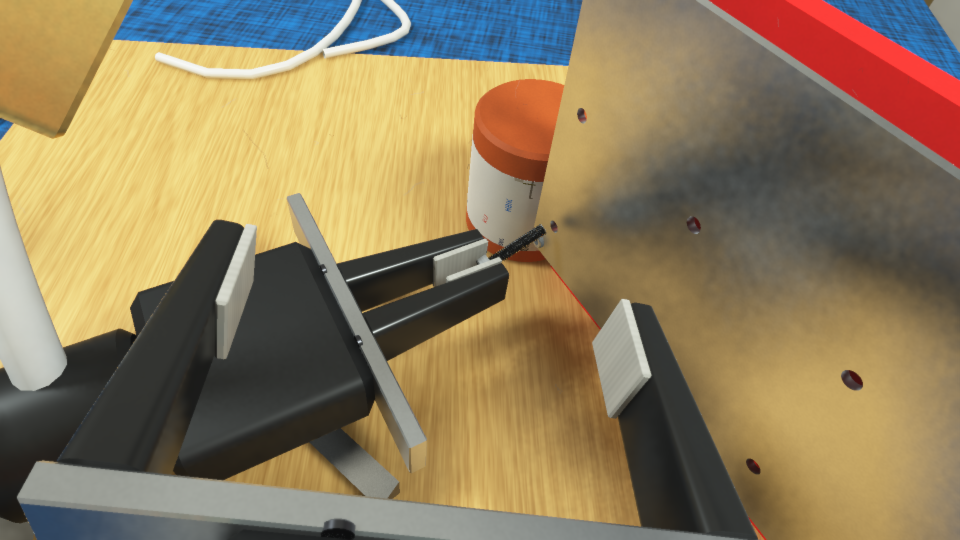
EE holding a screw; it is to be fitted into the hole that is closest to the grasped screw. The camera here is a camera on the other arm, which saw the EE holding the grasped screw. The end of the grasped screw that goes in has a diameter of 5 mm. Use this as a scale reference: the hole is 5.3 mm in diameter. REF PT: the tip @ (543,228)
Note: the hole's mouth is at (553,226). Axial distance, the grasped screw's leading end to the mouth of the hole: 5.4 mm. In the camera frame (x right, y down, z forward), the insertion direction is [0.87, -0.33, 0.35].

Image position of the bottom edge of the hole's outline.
(556,232)
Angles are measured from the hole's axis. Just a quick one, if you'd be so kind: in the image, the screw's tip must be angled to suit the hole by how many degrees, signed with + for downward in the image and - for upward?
+12.1°
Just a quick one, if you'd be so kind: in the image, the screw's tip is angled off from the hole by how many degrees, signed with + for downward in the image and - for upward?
-12.1°
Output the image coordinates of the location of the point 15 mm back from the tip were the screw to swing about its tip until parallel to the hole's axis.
(511,240)
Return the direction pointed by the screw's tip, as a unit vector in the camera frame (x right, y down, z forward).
[0.84, -0.54, 0.09]
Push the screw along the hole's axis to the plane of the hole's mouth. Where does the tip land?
(554,224)
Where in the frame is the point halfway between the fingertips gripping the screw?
(492,263)
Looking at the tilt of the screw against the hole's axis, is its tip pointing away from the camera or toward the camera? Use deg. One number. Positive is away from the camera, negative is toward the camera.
-15.4
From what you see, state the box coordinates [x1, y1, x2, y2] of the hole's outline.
[550, 220, 557, 232]
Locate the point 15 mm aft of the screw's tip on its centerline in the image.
(512,248)
